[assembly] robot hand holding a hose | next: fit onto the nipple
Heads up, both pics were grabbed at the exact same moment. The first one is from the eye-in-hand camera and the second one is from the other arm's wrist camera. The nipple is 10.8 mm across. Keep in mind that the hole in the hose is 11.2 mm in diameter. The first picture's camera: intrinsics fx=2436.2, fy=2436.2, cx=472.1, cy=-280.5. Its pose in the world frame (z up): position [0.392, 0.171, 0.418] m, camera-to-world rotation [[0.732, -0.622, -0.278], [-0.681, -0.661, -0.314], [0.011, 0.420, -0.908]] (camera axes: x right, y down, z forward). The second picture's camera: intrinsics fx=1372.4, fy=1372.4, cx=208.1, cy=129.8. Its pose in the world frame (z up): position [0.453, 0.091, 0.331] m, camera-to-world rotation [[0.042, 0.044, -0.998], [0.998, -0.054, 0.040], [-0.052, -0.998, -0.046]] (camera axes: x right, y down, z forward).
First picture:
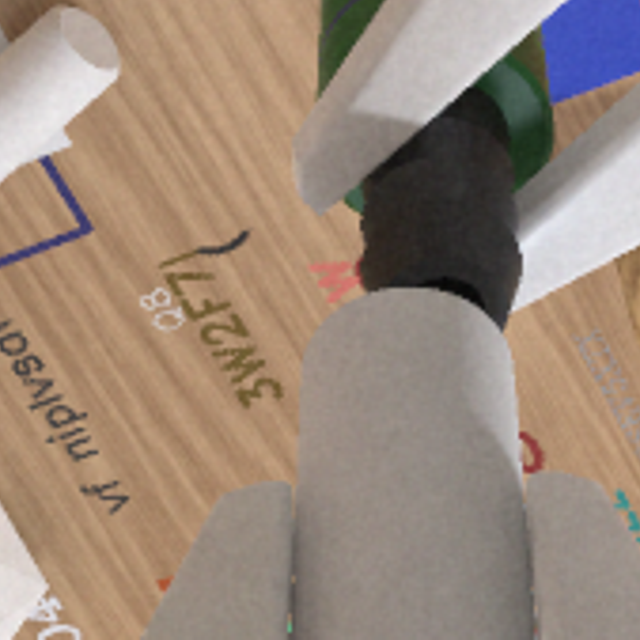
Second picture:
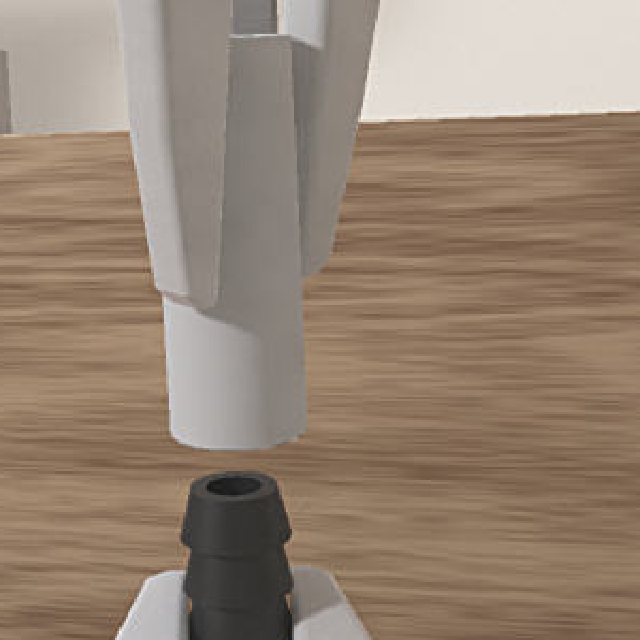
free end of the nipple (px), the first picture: (443, 311)
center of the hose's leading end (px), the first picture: (407, 372)
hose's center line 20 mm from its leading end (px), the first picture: (412, 601)
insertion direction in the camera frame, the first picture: [-0.04, -0.39, 0.92]
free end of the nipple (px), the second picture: (233, 485)
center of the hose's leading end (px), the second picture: (239, 430)
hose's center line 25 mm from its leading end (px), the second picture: (227, 176)
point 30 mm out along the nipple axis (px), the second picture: (219, 176)
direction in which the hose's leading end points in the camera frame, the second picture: [0.05, 0.99, 0.09]
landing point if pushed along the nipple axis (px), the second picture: (241, 476)
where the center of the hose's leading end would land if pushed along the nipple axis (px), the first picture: (405, 326)
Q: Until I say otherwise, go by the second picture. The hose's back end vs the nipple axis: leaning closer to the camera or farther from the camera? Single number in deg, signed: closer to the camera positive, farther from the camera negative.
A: 0.0
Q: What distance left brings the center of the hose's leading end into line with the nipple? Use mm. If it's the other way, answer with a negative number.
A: 0.8
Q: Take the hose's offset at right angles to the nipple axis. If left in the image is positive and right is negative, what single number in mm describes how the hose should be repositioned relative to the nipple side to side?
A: +0.8 mm
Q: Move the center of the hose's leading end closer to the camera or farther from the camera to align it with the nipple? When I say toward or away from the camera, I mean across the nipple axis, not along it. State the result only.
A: closer
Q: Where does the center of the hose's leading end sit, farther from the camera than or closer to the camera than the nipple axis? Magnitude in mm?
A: farther, 2.6 mm
